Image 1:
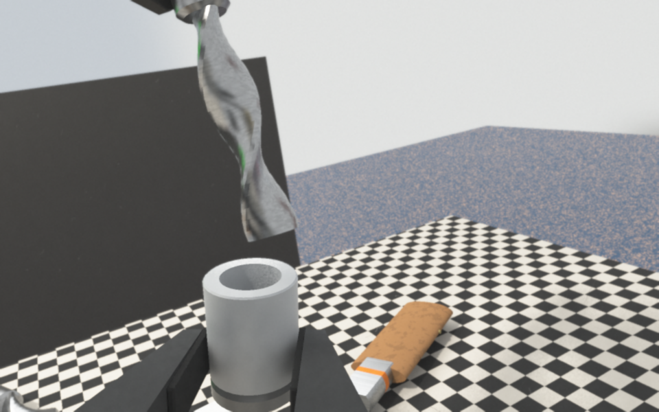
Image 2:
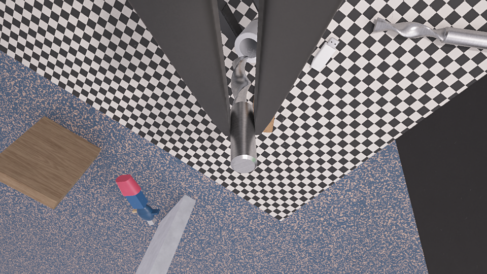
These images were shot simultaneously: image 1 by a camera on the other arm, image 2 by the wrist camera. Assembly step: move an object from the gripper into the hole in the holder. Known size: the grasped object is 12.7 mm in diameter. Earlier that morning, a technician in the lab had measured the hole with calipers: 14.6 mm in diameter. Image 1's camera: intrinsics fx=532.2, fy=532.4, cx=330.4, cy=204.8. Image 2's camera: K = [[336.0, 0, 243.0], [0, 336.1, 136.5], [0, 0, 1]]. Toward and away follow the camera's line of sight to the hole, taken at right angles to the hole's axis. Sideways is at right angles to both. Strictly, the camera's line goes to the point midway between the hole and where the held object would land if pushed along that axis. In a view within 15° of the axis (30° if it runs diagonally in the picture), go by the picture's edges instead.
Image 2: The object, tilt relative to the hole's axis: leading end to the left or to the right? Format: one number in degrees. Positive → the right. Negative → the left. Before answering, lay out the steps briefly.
Leading end at (240,60)
50 mm back along its center line: (241,106)
If it were straight, that would be at (210,100)
The difference has a component of 28.8 px to the right
At about 1.77 px/mm, that's 28.8 / 1.77 = 16.3 mm
Its back end leans asin(16.3 / 50) = 19° that way, so its leading end points to the left
=> -19
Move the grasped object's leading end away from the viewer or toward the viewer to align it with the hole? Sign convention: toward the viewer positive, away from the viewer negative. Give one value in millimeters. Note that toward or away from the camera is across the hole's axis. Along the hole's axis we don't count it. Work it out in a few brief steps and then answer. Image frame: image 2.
Image 2: leading end at (240,60), hole at (249,48)
Image 1: leading end at (273,234), hole at (250,276)
Let g be the gap along the axis, d the offset away from image 2's camera, and s the offset to the right in image 2
s ≈ 0.1 mm
In image 2 it looks 10.2 mm out along the axis: 0.51 g + 0.86 d = 10.2
In image 1 it looks 9.4 mm out along the axis: 0.91 g + 0.14 d + 0.4 s = 9.4
Solving: g = 9.3 mm, d = 6.3 mm
=> 6.3
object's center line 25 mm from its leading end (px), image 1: (241,131)
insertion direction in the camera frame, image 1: [0.00, 0.95, 0.30]
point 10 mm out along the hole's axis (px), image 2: (244,54)
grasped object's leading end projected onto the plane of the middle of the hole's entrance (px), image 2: (244,54)
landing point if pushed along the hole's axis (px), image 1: (275,270)
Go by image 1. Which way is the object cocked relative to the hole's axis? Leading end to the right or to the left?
right
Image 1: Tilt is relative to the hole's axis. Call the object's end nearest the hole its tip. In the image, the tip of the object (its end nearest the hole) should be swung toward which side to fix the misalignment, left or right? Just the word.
left
